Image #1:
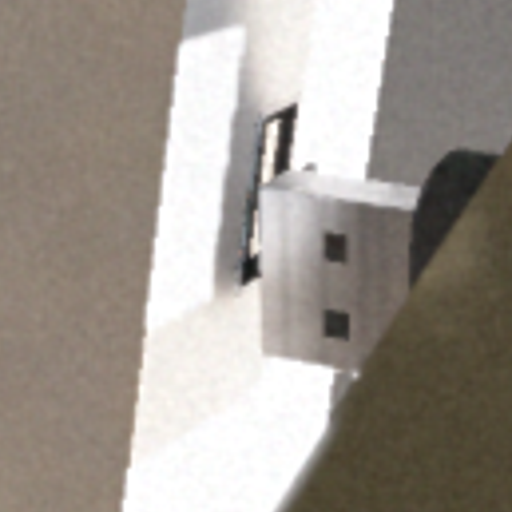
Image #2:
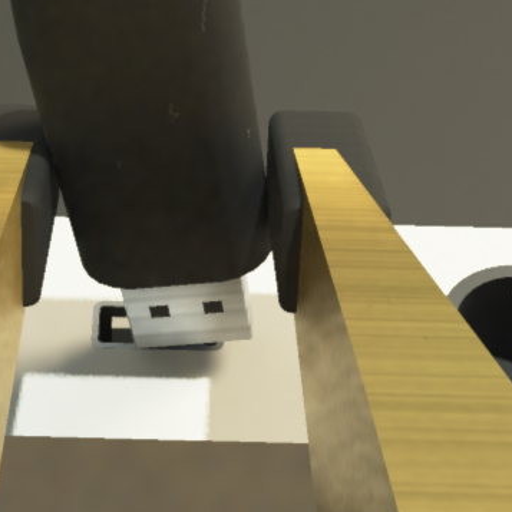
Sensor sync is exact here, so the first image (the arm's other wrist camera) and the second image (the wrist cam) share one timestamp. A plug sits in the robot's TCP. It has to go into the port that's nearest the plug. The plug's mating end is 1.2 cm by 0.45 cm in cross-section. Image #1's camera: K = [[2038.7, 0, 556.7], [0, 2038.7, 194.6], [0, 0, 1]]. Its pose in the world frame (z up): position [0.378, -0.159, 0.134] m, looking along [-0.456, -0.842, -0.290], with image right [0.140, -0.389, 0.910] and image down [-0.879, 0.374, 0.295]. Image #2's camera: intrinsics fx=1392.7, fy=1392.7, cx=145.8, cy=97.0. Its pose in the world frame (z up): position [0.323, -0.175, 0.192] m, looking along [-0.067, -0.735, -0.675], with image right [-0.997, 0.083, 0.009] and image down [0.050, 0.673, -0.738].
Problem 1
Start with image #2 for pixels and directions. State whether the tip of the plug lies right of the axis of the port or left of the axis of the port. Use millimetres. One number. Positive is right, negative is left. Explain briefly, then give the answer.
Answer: Tip at (194, 327), port at (157, 325)
Gap along the axis ≈ 2.0 mm
Pushed straight in, it lands at (193, 339)
Its miss has a component of 36.0 px right
Scale that way ≈ 9.68 px/mm
Offset = 36.0 / 9.68 = 3.7 mm
So: 3.7
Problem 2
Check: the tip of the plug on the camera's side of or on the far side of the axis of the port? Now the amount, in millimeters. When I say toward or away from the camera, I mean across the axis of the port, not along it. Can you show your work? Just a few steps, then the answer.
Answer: Image #2: tip at (194, 327), port at (157, 325)
Image #1: tip at (274, 262), port at (268, 195)
Let g be the gap along the axis, d the offset away from image #2's camera, and s the offset to the right in image #2
s ≈ 3.7 mm
In image #2 it looks -0.1 mm out along the axis: 0.62 g + 0.78 d - 0.02 s = -0.1
In image #1 it looks 1.8 mm out along the axis: 0.91 g + 0.38 d + 0.17 s = 1.8
Solving: g = 1.9 mm, d = -1.6 mm
So: camera's side, 1.6 mm
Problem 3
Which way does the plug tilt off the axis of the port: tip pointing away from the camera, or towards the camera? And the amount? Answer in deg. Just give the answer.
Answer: 0 degrees
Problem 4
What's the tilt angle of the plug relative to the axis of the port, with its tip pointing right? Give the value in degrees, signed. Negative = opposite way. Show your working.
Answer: Tip at (194, 327)
30 mm back along its center line: (148, 112)
If it were straight, that would be at (205, 112)
The difference has a component of 56.7 px left
At about 11.42 px/mm, that's 56.7 / 11.42 = 5.0 mm
Its rear end leans asin(5.0 / 30) = 10° that way, so its tip points right
So: 10
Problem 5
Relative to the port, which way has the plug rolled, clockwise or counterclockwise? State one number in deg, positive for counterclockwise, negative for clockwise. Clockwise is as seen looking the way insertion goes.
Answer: 0
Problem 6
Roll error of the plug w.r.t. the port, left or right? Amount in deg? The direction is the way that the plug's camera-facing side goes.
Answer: 0 degrees
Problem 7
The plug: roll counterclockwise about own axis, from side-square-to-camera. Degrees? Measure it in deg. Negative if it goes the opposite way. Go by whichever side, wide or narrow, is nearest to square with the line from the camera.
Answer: -10
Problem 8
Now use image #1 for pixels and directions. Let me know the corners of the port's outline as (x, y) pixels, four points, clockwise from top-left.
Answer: (262, 118), (298, 100), (274, 267), (238, 289)
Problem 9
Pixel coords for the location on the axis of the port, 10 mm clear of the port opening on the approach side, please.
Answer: (401, 240)
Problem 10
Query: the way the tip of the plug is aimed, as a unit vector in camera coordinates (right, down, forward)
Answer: [-0.93, -0.14, 0.34]
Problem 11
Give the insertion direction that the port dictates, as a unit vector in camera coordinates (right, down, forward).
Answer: [-0.91, -0.29, 0.29]
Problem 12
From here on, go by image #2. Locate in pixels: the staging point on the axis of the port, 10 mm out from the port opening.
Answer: (159, 262)
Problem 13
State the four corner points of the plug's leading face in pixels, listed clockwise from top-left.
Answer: (136, 315), (252, 305), (253, 340), (135, 350)
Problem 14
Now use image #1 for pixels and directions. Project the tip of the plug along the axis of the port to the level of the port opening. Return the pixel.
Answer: (248, 253)
